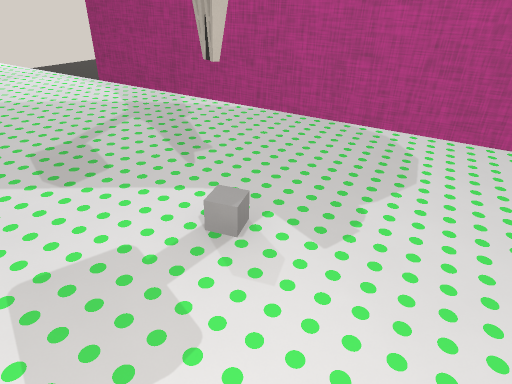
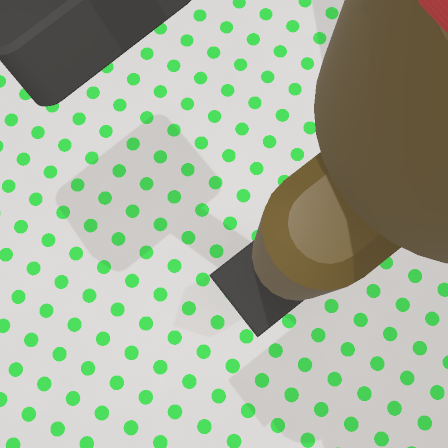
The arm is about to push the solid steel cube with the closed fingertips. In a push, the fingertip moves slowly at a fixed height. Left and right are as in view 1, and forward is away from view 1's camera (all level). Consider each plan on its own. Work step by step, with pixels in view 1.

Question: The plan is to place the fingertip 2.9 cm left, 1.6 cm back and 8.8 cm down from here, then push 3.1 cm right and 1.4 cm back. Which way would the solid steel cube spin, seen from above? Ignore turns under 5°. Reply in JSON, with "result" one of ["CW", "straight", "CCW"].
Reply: Center of mass: (227, 210)
Path: (166, 204) to (211, 217)
Looking along the push, its line passes 0.8 cm right of the center of mass.
Pushing on the right turns it counterclockwise.
Answer: {"result": "CCW"}

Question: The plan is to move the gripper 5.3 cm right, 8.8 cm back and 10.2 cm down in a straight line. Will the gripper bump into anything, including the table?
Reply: Path of the gripper's tip: (211, 60) to (304, 309)
Height above the table: 9.6 cm to -0.5 cm
After 13.7 cm, a finger hits the table at (295, 295).
Answer: Yes.

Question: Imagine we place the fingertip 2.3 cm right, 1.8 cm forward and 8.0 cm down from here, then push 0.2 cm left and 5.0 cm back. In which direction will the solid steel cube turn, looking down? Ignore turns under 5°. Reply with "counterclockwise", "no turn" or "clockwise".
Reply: Center of mass: (227, 210)
Path: (248, 174) to (242, 210)
Looking along the push, its line passes 1.0 cm left of the center of mass.
Pushing on the left turns it clockwise.
Answer: clockwise
